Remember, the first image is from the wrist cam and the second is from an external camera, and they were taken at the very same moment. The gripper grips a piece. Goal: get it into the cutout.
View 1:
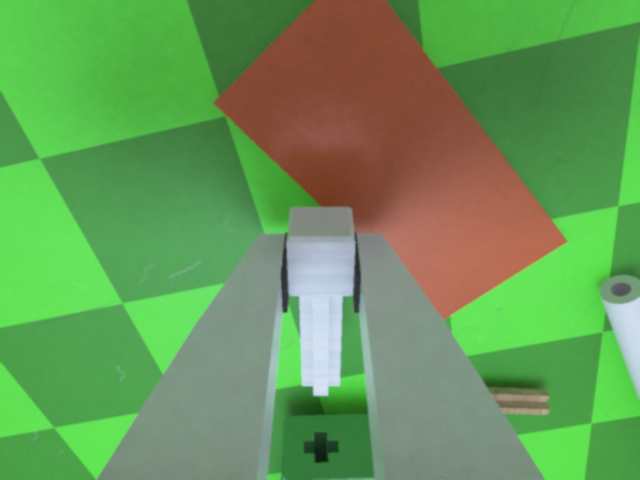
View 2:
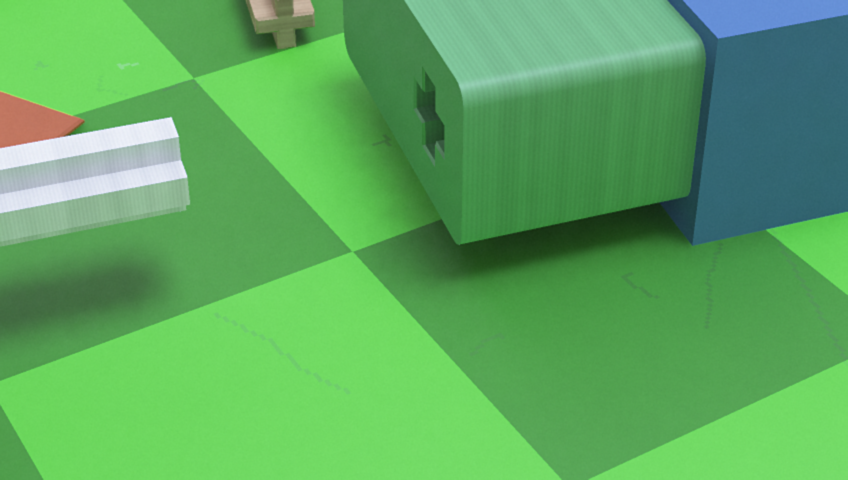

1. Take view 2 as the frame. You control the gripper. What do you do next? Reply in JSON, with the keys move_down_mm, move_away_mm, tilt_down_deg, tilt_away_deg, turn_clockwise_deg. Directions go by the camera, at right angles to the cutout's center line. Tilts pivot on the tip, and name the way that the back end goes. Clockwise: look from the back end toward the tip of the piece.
{"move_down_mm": 0.0, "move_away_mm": 0.0, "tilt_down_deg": 0, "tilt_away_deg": 0, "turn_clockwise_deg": -2}
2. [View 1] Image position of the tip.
(320,380)
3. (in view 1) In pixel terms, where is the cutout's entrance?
(320,446)
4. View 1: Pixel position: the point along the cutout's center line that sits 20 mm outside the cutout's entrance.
(320,409)
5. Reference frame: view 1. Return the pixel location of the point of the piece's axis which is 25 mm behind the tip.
(320,321)
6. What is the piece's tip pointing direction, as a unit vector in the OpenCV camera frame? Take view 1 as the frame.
[0.00, 0.84, 0.55]
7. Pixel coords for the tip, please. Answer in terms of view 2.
(178,164)
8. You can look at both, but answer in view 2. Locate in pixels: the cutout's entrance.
(428,117)
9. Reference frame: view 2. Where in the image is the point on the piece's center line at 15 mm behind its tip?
(62,186)
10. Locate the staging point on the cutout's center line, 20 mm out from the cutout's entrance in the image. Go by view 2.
(283,144)
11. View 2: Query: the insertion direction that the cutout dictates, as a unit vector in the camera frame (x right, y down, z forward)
[0.95, -0.20, 0.25]
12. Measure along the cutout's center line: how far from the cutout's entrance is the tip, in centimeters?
3.40 cm
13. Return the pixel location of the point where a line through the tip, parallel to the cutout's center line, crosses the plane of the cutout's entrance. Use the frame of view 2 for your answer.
(428,116)
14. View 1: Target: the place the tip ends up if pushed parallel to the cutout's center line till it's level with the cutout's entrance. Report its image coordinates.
(320,446)
